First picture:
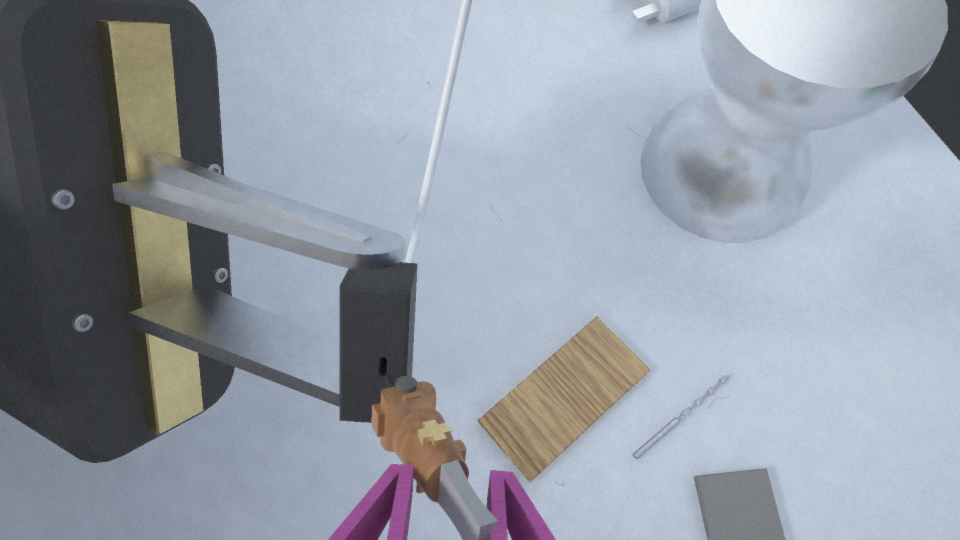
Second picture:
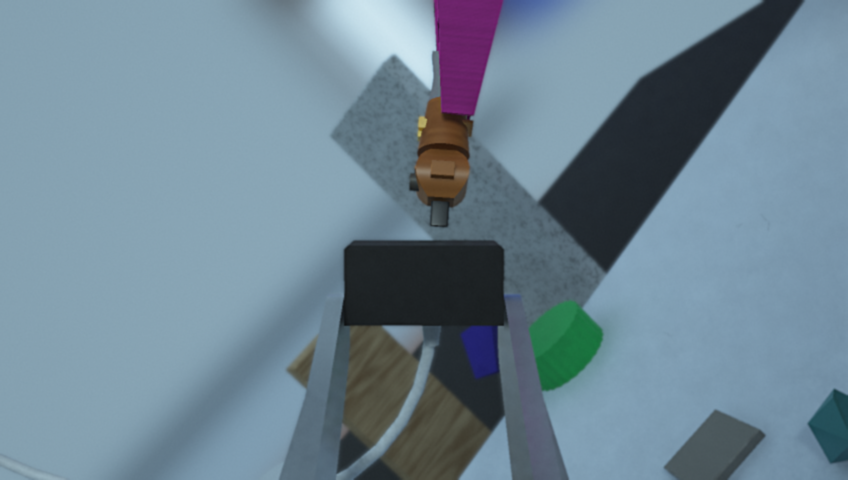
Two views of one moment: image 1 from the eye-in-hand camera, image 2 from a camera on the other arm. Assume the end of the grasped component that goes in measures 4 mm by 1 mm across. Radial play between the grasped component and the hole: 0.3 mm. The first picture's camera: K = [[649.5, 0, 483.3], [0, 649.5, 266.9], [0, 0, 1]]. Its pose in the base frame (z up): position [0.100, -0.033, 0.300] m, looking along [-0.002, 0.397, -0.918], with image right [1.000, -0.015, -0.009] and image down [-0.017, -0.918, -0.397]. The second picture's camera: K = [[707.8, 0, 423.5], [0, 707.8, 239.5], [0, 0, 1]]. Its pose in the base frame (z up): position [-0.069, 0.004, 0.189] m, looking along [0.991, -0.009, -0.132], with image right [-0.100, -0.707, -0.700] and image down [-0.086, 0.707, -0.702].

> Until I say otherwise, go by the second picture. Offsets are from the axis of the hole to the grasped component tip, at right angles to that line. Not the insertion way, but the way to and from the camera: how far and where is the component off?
1.2 mm too far from the camera
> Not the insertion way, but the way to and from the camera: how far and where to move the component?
1.2 mm closer to the camera
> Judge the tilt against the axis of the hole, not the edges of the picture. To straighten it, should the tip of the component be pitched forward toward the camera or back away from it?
The tip should be pitched back away from the camera.
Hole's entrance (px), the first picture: (383, 367)
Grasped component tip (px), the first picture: (386, 382)
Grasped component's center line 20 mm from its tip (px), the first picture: (424, 444)
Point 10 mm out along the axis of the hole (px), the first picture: (376, 393)
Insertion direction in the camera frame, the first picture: [0.00, -0.36, 0.93]
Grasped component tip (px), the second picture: (438, 226)
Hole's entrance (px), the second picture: (431, 241)
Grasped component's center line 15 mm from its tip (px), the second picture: (442, 163)
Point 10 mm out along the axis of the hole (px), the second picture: (431, 193)
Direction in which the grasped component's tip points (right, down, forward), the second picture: [-0.06, 0.92, -0.38]
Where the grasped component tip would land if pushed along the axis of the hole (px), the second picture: (438, 241)
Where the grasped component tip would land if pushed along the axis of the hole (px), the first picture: (388, 374)
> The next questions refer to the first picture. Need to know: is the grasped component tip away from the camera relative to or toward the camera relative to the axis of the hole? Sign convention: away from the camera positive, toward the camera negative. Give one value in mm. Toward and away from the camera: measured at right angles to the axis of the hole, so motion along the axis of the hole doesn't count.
1.3
